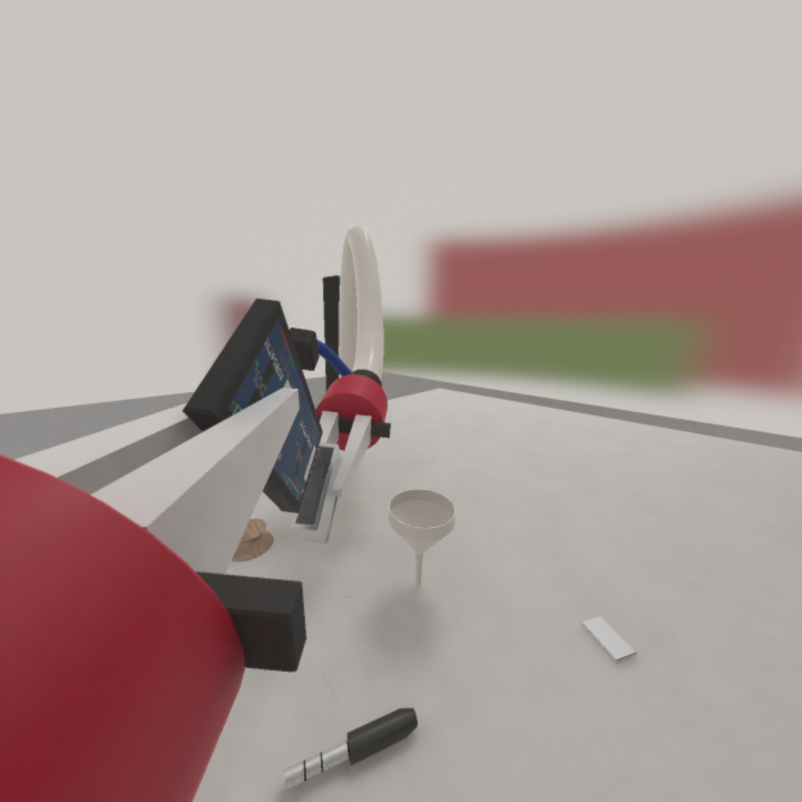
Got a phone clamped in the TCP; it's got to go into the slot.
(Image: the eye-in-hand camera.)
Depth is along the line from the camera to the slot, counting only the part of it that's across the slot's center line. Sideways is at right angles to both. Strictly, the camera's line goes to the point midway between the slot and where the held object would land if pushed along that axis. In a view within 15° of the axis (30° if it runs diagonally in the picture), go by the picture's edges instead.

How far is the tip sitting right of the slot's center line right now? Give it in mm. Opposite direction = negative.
-3

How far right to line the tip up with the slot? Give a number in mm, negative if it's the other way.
3

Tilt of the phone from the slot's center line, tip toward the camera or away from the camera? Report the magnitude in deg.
0°

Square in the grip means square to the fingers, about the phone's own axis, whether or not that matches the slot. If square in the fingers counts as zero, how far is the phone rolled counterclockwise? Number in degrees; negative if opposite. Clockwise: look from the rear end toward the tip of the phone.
-2

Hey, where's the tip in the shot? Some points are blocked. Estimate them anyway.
[304, 468]

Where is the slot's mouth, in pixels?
[316, 482]

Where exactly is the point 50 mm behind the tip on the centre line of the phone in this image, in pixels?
[283, 430]

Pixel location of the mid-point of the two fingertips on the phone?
[273, 395]

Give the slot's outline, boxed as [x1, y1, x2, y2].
[296, 446, 333, 525]

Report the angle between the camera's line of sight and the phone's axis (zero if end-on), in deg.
27°

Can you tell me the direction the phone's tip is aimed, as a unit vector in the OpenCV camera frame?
[-0.05, 0.58, 0.81]

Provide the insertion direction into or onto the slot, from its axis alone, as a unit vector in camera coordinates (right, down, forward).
[-0.05, 0.58, 0.81]

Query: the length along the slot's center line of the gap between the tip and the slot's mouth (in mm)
27 mm

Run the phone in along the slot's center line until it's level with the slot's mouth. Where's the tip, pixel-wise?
[312, 483]
